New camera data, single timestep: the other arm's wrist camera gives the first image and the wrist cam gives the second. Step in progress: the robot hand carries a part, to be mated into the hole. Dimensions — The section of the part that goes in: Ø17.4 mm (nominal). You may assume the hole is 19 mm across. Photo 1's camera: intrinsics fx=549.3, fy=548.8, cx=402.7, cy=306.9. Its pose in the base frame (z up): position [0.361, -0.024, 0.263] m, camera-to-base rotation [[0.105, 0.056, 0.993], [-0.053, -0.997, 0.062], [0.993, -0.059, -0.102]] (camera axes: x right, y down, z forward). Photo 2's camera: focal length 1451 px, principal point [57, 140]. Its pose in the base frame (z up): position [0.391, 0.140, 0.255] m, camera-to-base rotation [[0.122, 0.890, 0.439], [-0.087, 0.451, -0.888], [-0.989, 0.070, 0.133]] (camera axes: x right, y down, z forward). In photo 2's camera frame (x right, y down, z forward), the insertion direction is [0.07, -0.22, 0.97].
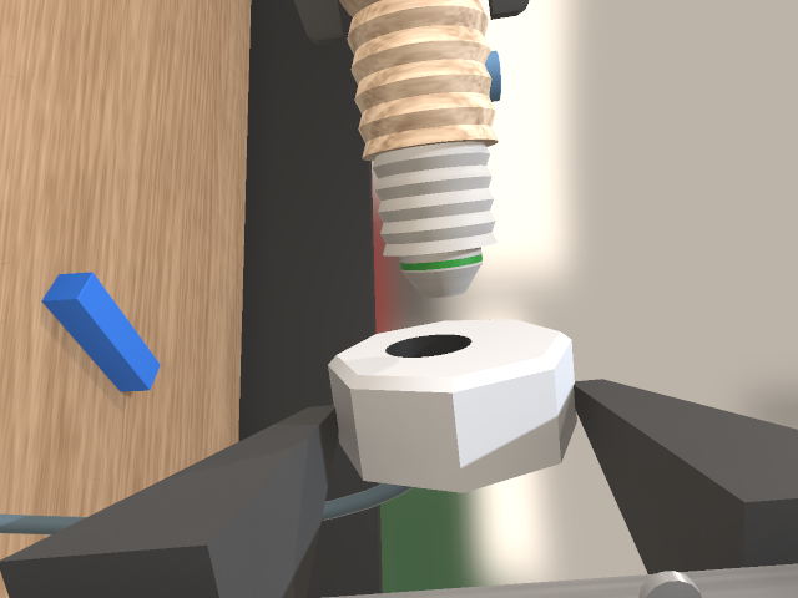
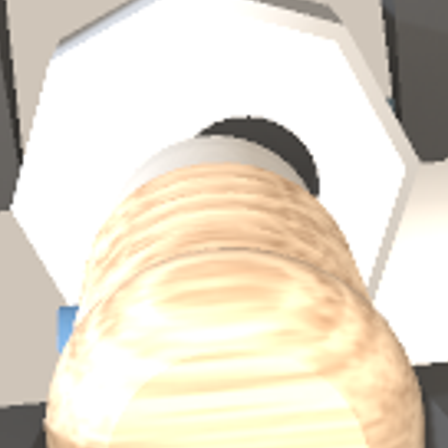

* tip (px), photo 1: [444, 293]
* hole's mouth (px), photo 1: [428, 345]
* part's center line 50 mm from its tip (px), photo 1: [418, 46]
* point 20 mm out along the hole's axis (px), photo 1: [417, 254]
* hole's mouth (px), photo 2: [245, 188]
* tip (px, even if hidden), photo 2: [211, 215]
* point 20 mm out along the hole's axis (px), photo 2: [254, 232]
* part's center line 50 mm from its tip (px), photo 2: [226, 370]
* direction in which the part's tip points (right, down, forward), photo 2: [0.08, -0.22, 0.97]
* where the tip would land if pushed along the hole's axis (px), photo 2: [208, 191]
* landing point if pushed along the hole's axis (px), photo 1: [449, 343]
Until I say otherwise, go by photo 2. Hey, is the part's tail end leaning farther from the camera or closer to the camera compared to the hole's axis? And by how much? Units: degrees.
0 degrees
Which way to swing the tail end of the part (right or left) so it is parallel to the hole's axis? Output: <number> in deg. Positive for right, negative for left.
0
